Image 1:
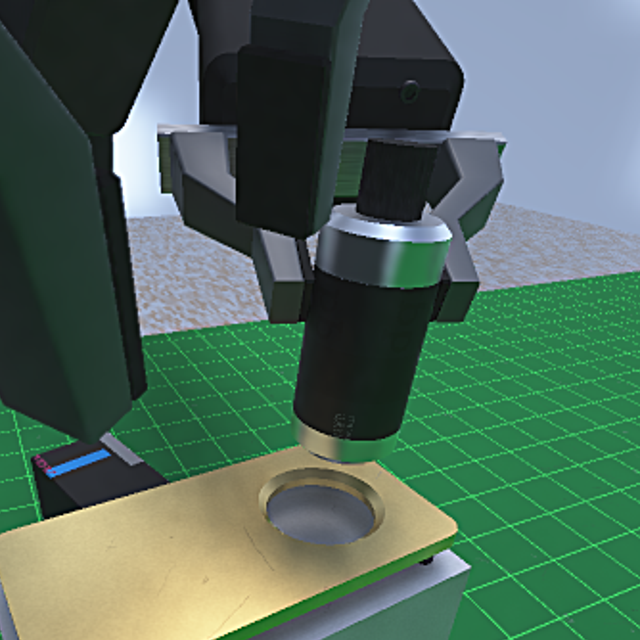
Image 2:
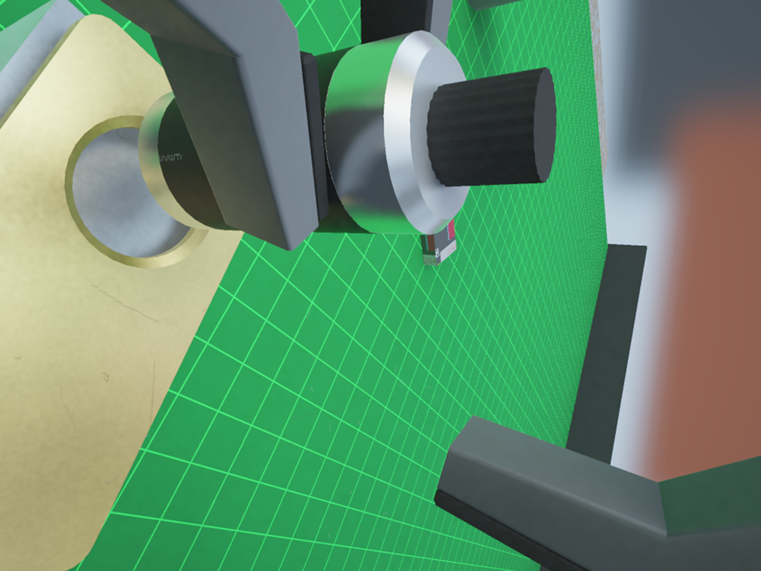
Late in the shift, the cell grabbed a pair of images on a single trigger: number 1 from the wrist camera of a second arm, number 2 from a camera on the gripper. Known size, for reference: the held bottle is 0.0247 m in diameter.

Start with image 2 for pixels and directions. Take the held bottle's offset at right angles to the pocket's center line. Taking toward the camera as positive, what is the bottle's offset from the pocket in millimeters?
-2 mm
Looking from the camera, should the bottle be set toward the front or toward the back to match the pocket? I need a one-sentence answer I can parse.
It should be set toward the front.
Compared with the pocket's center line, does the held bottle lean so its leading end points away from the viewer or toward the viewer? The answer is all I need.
Toward
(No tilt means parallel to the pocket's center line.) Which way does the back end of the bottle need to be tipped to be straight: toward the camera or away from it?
The back end needs to be tipped toward the camera.
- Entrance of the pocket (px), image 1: [321, 502]
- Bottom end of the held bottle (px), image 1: [340, 440]
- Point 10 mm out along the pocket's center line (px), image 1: [325, 468]
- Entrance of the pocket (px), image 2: [150, 194]
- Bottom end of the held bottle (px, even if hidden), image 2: [197, 162]
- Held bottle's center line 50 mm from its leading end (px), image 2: [448, 137]
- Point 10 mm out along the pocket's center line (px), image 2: [178, 194]
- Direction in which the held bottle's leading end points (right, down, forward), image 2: [-0.85, -0.08, 0.52]
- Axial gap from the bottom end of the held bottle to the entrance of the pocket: 0.015 m
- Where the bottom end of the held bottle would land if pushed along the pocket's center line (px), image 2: [154, 165]
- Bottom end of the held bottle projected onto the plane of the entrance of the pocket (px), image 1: [333, 491]
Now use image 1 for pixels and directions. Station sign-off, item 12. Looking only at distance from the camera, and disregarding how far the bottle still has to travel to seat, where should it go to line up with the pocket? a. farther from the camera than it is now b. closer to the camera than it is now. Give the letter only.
b
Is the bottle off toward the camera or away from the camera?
away from the camera
